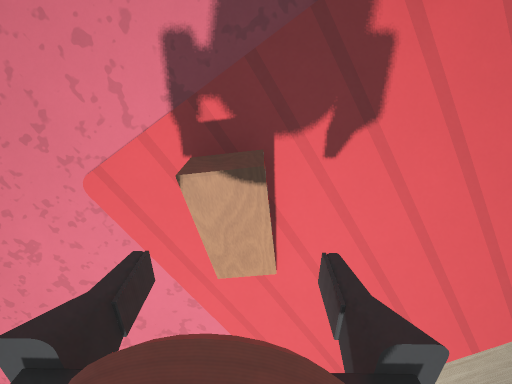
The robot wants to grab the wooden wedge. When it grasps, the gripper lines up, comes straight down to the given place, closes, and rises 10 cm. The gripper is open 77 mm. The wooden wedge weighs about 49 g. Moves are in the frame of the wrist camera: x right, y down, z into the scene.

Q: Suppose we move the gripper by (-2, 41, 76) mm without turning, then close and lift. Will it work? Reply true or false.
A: false

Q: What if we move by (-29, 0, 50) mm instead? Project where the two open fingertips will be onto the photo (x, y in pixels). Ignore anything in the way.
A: (139, 243) and (256, 244)

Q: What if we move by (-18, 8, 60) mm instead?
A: (163, 252) and (272, 253)
